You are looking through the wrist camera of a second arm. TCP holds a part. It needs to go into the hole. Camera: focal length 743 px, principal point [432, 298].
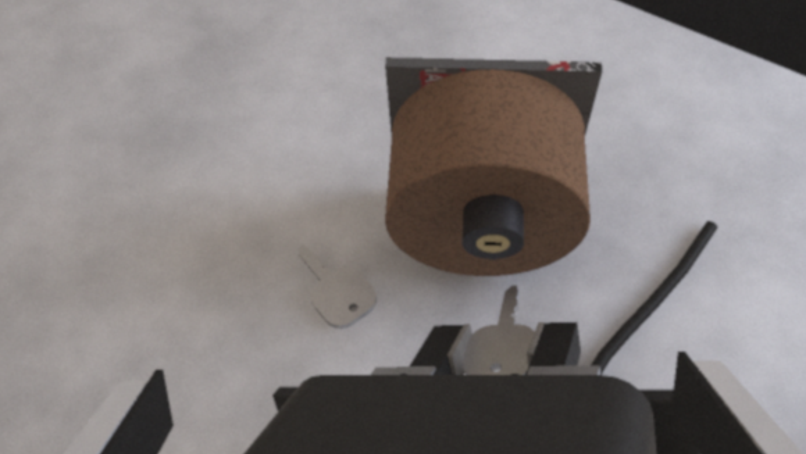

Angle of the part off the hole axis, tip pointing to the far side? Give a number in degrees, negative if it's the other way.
16
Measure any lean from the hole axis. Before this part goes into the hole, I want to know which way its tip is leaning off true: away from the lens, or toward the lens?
Away from the lens
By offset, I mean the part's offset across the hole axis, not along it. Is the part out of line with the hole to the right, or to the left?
right
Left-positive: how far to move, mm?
8.0 mm
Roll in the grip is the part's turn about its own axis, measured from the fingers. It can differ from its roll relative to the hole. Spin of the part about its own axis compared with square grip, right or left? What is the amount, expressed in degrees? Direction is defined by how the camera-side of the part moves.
Can't tell exactly from this view: probably between 18° left and 18° right. A closer look or another angle would help.
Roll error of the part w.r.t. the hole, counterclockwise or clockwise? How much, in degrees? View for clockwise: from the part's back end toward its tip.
Unclear from this view: probably between 7° clockwise and 30° counterclockwise. I'd look again from closer, or from another side.
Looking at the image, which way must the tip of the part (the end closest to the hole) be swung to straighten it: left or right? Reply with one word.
left
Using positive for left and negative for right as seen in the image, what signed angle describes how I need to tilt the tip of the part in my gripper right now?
9°
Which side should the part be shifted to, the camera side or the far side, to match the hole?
The camera side, 14.1 mm.
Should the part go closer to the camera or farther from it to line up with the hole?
Closer
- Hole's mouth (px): [493, 243]
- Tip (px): [514, 287]
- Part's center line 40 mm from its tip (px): [497, 370]
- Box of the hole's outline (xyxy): [483, 241, 502, 246]
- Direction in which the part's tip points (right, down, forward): [0.22, -0.72, 0.66]
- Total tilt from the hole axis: 19°
